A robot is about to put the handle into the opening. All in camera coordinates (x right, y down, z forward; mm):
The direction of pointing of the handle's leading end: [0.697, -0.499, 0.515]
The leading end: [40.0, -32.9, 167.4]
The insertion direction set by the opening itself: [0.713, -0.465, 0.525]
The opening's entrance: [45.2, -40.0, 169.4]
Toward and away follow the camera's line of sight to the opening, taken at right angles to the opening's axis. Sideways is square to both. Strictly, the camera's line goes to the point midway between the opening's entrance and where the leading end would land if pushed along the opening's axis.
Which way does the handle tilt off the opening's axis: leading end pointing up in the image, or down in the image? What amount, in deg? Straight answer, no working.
2 degrees up
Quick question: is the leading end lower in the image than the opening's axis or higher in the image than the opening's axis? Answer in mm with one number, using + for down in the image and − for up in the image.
3.3
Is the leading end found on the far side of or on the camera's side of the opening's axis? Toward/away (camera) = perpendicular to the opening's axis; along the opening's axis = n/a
Far side
